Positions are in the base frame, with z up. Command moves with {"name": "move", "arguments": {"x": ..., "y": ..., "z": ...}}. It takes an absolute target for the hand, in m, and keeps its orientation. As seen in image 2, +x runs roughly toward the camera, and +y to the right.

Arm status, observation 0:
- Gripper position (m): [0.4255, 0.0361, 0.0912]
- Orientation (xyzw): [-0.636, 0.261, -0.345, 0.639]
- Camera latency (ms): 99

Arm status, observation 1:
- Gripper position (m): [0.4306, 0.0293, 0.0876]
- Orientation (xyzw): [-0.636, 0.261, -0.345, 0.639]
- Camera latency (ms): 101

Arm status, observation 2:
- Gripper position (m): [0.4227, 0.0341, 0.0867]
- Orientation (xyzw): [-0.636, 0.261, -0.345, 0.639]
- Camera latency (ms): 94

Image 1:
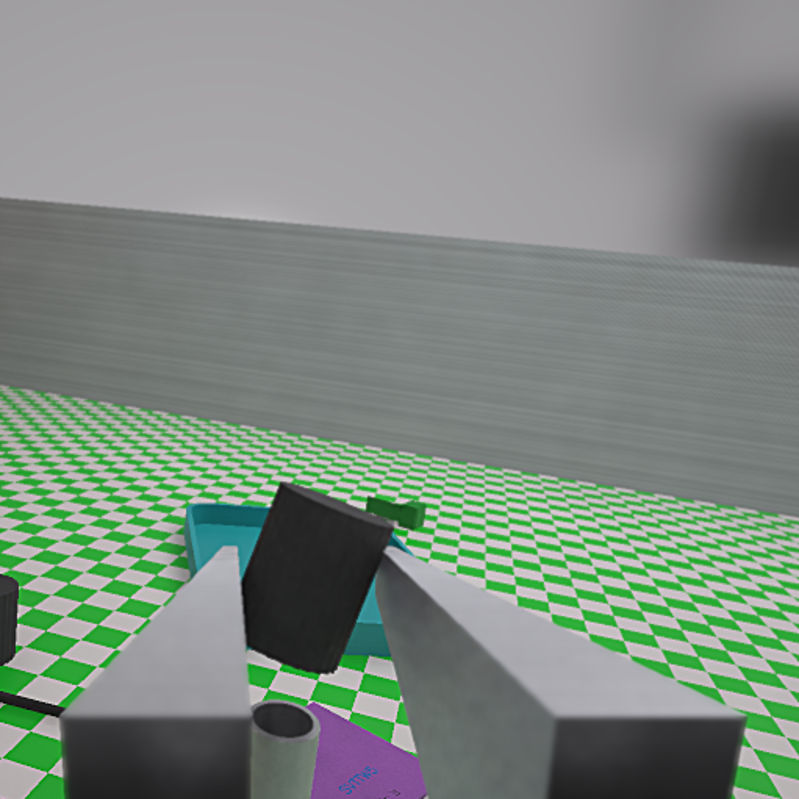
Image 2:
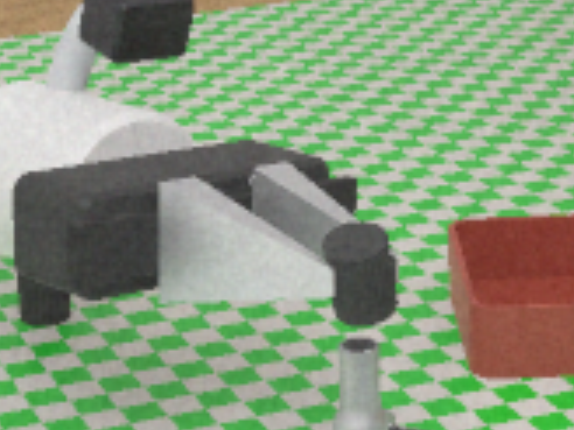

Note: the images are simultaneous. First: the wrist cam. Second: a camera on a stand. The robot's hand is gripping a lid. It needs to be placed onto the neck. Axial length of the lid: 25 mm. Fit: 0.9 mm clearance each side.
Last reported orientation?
[-0.636, 0.261, -0.345, 0.639]
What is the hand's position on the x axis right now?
0.4227 m
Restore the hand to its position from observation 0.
{"name": "move", "arguments": {"x": 0.4255, "y": 0.0361, "z": 0.0912}}
